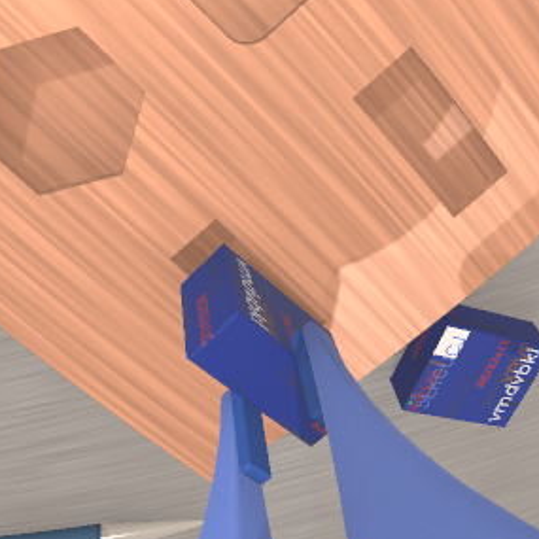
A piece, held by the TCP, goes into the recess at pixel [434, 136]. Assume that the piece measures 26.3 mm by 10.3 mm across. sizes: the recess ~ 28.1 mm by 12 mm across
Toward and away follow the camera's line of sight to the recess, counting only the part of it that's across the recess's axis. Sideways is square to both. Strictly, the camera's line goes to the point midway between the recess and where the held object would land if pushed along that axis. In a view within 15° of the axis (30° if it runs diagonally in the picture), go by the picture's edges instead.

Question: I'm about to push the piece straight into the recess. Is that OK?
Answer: Not yet. Swing the piece's rear end 2.3° to the left, pivoting on its leading end. Twist it 2.8° clockwise, as seen from its rear end. Move the piece 39 mm to the right and 14 mm nearer to the camera. Then push it straight in.
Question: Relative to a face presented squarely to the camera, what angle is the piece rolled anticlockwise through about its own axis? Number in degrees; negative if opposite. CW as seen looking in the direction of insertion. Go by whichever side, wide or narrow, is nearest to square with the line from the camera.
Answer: +31.8
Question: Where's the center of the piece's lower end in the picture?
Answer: (257, 309)
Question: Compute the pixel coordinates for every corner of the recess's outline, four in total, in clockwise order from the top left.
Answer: (352, 98), (411, 46), (507, 171), (454, 218)
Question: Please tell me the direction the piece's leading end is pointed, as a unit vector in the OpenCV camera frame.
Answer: [-0.06, -0.39, 0.92]
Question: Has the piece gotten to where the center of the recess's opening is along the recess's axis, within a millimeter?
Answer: yes
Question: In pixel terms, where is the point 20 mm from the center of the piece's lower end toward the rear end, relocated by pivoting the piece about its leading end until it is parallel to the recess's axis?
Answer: (271, 382)
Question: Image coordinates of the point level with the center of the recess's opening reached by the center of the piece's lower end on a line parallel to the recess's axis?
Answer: (257, 308)
